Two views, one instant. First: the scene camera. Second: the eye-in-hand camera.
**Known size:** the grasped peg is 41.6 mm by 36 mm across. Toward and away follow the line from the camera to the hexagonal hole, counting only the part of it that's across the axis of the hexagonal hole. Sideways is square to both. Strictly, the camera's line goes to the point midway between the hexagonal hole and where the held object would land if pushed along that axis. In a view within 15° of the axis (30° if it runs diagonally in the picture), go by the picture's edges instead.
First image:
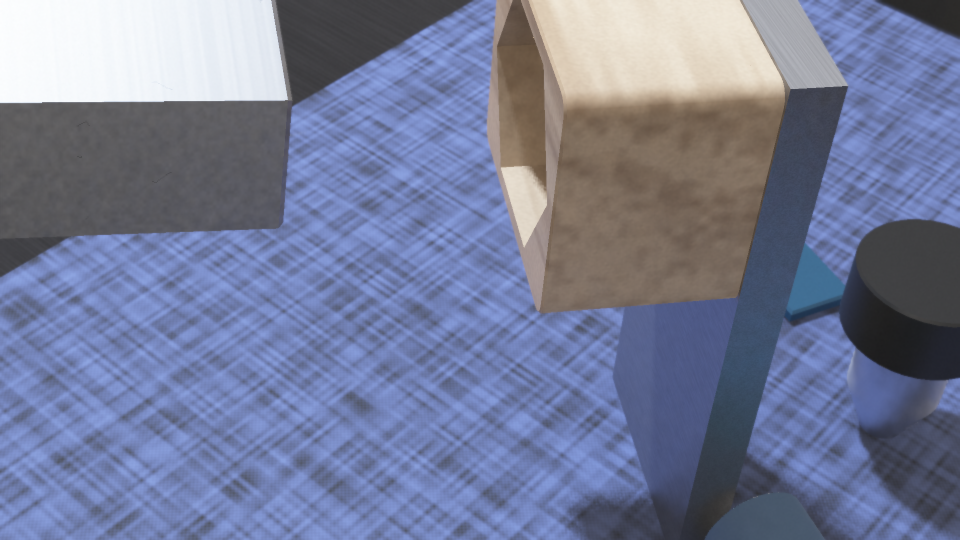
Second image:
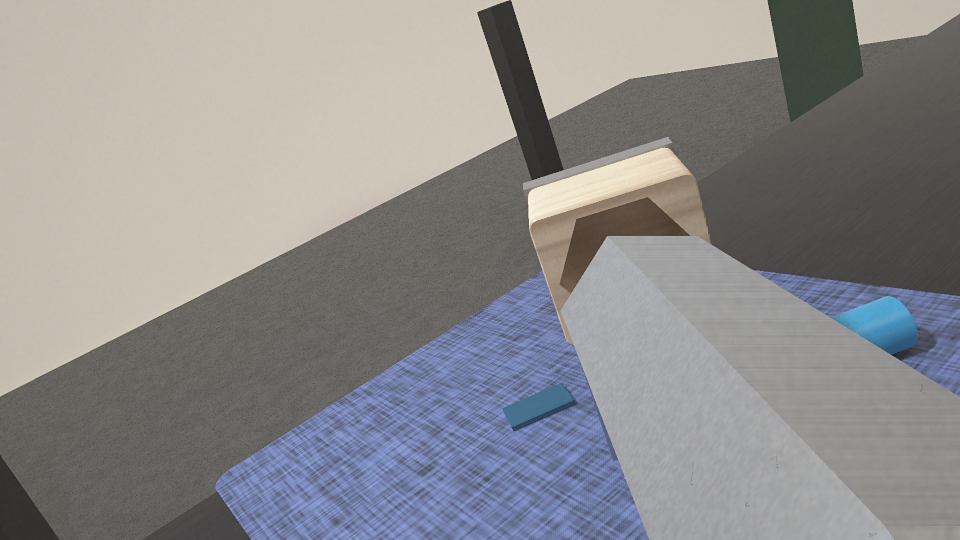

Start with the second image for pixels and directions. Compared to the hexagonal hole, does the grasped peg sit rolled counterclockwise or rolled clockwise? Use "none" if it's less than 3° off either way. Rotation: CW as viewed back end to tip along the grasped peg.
clockwise

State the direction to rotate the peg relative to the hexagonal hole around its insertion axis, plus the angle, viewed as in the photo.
counterclockwise, 19°

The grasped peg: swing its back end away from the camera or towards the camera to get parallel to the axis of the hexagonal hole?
away

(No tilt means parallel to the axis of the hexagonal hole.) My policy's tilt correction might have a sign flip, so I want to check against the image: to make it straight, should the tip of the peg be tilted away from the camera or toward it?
The tip should be tilted toward the camera.

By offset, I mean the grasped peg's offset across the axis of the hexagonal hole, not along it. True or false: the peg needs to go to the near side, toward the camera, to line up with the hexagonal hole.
False

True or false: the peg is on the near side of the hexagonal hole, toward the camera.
True
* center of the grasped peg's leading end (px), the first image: (265, 112)
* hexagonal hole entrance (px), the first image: (520, 120)
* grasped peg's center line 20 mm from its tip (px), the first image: (133, 113)
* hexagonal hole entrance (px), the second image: (628, 264)
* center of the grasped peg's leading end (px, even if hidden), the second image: (647, 309)
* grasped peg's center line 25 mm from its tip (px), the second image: (675, 344)
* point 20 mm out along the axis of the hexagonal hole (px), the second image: (638, 292)
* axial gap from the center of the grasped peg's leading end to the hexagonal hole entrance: 40 mm
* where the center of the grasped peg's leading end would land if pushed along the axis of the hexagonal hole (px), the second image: (624, 250)
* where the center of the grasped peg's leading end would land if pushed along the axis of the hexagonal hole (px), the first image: (522, 97)
